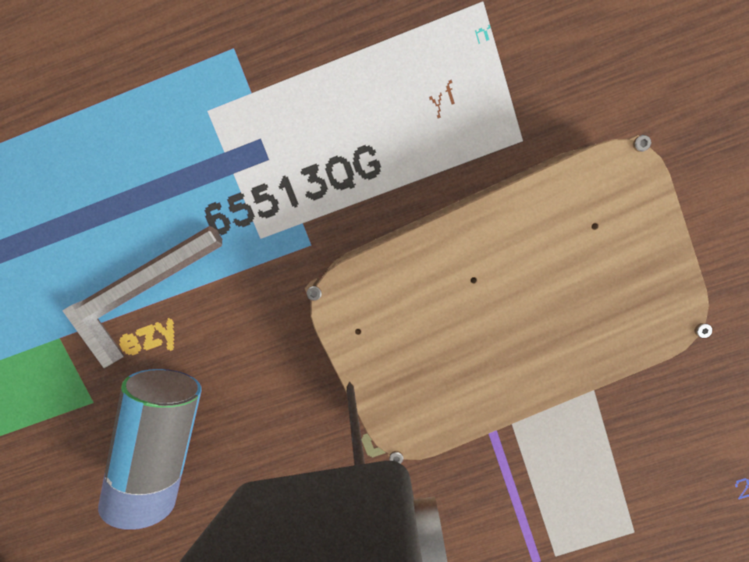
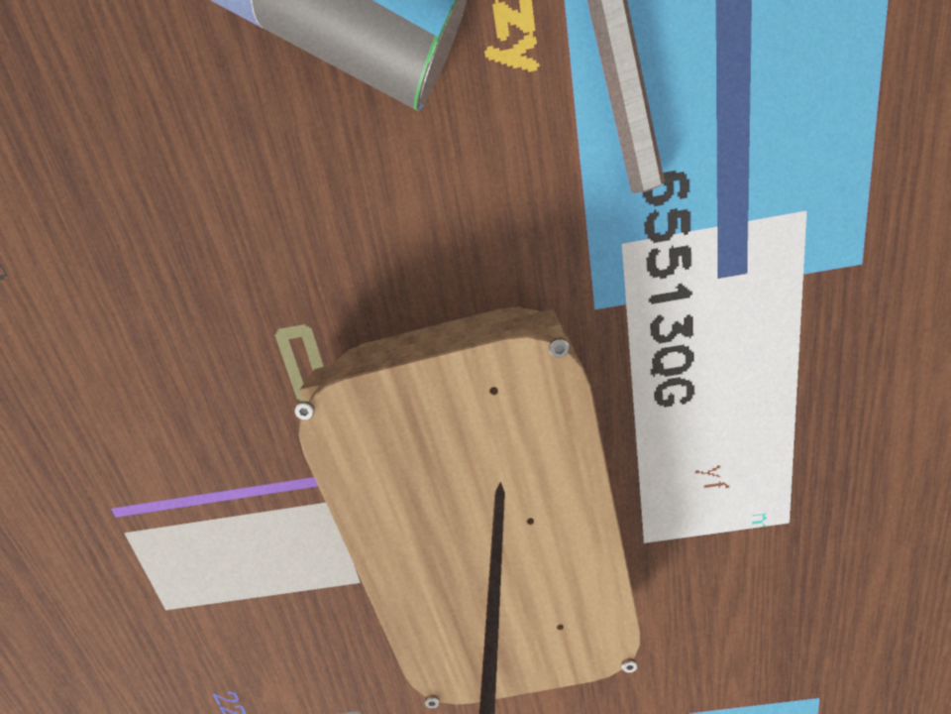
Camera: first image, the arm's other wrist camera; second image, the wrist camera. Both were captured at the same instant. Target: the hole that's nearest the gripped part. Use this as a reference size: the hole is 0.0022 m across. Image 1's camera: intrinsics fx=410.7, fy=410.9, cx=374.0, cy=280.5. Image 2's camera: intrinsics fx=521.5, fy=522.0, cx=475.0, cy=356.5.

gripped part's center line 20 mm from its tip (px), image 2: (494, 577)
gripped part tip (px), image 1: (349, 381)
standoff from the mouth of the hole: 0.0379 m
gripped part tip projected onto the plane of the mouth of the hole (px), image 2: (493, 389)
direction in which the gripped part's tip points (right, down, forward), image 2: [0.08, -0.47, 0.88]

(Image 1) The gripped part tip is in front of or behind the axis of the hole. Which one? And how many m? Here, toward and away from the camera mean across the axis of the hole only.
0.0002 m behind
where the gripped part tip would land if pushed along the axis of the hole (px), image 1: (356, 332)

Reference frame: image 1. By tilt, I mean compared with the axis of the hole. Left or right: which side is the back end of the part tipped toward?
Right
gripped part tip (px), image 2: (500, 482)
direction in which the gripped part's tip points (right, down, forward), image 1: [-0.12, -0.24, 0.96]
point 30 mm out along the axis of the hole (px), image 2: (499, 459)
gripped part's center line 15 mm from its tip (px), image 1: (353, 418)

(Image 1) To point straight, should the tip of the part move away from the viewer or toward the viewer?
away

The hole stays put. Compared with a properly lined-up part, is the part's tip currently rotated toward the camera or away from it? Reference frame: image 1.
The tip is rotated 3° toward the camera.
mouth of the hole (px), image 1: (357, 331)
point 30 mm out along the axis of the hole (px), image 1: (353, 368)
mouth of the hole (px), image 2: (494, 390)
